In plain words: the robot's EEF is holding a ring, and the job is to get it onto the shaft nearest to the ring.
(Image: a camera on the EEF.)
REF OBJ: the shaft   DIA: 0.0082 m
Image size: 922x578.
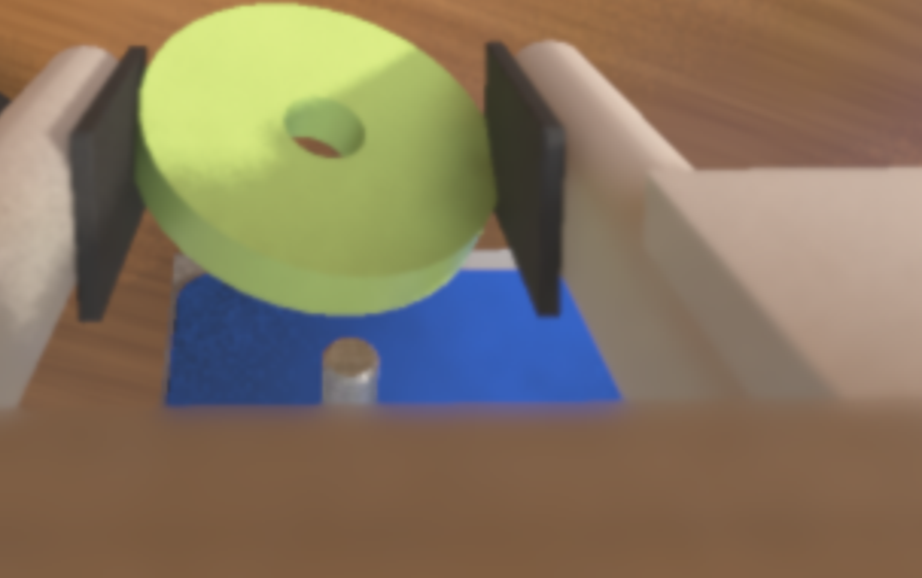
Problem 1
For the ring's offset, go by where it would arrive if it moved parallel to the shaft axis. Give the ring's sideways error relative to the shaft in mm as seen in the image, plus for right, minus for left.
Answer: -5.5 mm

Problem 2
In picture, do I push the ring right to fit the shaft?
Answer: Yes

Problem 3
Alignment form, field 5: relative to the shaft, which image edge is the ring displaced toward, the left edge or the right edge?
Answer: Left edge

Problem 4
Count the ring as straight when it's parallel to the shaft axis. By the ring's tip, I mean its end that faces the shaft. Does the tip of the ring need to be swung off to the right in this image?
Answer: Yes.

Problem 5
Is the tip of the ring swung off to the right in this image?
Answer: No.

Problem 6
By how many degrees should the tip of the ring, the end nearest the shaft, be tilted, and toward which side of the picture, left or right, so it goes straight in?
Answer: 15° to the right

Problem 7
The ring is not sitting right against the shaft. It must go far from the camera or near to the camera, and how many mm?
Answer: Near to the camera, by 1.2 mm.

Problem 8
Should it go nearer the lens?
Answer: Yes
